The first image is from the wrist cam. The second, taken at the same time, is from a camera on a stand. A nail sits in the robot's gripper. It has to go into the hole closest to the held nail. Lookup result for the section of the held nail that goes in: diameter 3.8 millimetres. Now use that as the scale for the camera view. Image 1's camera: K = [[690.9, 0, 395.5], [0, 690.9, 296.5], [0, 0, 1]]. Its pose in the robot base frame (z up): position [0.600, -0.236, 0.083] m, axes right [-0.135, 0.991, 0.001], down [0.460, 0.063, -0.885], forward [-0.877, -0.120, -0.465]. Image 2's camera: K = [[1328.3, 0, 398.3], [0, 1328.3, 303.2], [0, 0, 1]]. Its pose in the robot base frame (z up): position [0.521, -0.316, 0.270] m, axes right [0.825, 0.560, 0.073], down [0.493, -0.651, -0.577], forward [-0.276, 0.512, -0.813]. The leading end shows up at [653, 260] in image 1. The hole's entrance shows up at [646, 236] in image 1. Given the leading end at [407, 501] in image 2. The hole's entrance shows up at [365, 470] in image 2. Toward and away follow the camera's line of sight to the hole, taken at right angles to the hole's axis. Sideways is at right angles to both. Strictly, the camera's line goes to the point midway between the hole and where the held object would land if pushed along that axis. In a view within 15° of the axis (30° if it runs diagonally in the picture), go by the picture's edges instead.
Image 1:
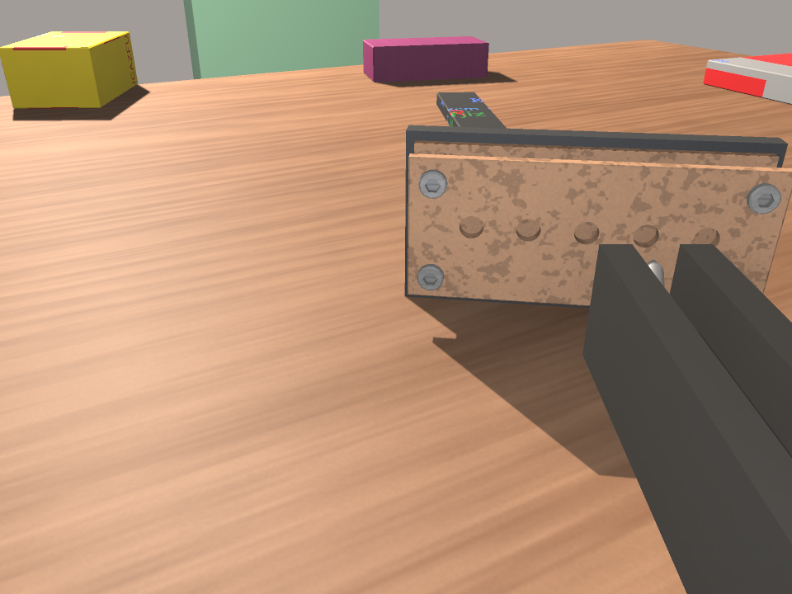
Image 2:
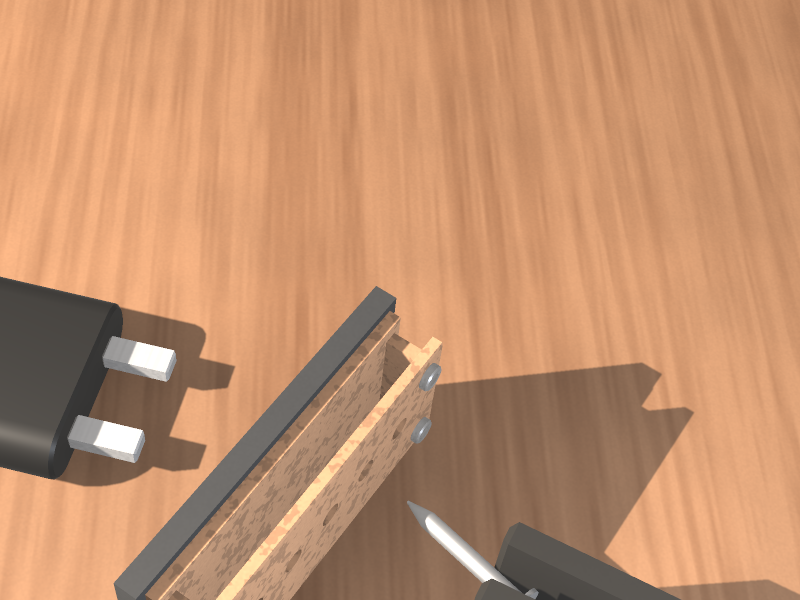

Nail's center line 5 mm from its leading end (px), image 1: [653, 270]
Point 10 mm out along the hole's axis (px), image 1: [655, 255]
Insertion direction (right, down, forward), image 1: [0.14, -0.46, 0.88]
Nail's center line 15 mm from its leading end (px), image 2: [460, 550]
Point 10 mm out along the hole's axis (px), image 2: [405, 496]
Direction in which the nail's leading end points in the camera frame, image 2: [-0.71, -0.60, 0.37]
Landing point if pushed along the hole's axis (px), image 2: [364, 473]
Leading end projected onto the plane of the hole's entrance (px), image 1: [643, 239]
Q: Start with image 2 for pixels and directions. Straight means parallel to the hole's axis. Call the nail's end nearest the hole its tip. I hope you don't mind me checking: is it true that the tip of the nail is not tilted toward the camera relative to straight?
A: Yes
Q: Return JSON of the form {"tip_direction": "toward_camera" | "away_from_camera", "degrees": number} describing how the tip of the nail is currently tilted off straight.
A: {"tip_direction": "away_from_camera", "degrees": 5}
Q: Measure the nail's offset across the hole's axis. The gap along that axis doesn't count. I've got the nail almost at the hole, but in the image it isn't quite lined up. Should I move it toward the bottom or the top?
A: top
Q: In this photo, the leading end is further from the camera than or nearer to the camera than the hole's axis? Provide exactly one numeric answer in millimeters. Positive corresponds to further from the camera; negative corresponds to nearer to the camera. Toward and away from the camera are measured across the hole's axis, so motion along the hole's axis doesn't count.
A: 0.6
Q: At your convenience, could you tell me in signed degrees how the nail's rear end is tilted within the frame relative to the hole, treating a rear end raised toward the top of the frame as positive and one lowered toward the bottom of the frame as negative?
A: -9°
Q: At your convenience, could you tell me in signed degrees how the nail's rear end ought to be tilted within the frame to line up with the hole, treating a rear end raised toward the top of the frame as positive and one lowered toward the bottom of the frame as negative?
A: +9°
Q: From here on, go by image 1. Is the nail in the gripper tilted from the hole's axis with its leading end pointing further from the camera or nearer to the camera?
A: Further
